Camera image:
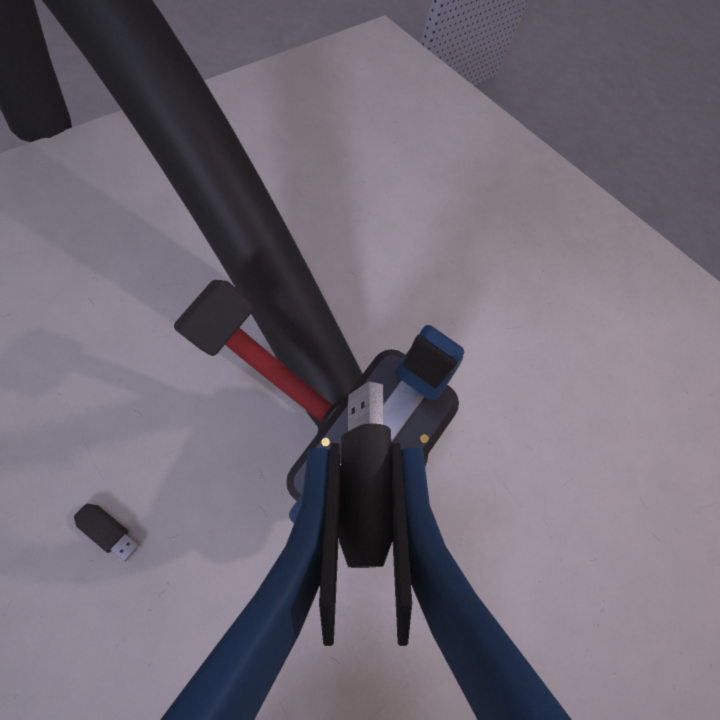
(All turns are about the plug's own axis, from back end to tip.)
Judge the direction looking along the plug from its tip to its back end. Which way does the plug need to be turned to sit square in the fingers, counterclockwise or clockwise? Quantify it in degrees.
clockwise, 29 degrees
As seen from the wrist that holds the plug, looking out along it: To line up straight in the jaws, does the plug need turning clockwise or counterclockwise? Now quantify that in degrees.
counterclockwise, 29 degrees
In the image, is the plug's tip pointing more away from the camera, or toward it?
away
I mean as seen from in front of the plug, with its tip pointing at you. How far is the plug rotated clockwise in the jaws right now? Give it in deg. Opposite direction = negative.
-29
